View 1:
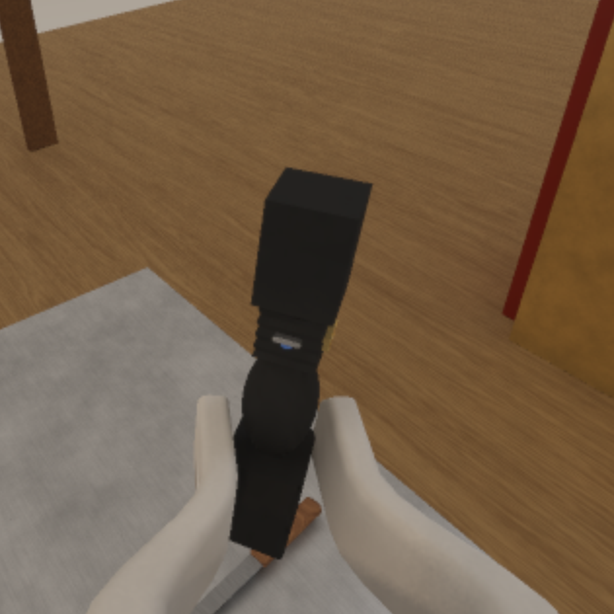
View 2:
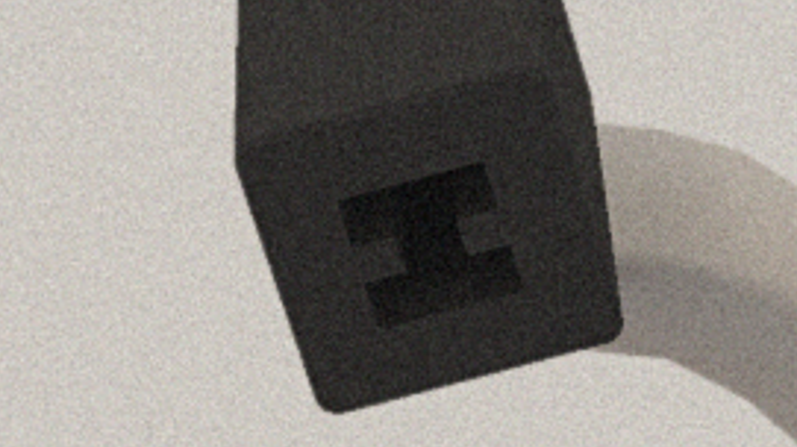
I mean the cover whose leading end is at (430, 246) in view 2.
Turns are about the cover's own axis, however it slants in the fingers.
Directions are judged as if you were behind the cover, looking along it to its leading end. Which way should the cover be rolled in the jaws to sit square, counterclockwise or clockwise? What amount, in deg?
counterclockwise, 24°
